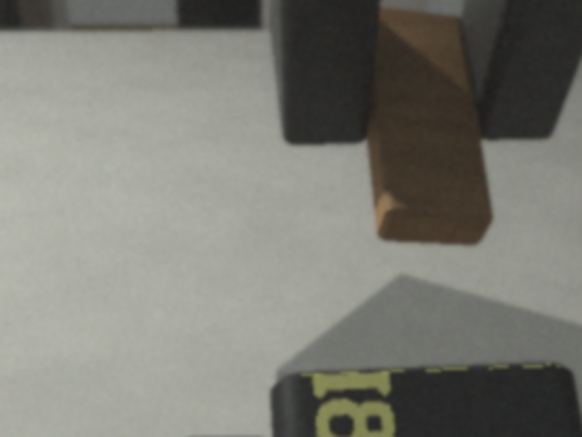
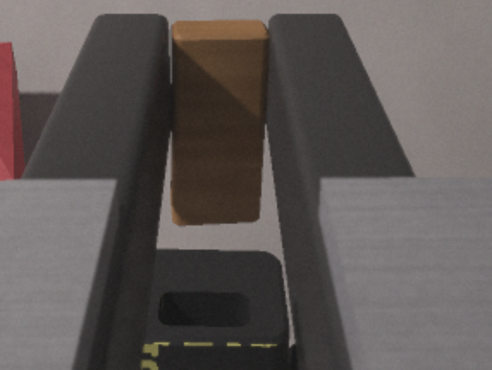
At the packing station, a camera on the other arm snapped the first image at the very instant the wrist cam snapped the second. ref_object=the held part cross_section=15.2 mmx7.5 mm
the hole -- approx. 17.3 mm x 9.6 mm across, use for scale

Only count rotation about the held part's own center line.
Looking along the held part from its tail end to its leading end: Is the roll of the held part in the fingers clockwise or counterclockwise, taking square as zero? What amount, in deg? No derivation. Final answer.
counterclockwise, 7 degrees

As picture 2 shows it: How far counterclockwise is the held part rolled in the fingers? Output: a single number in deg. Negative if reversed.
7

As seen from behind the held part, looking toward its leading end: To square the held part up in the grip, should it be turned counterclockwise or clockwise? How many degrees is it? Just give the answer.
clockwise, 7 degrees

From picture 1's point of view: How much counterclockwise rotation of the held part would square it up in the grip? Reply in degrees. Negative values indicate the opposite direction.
7
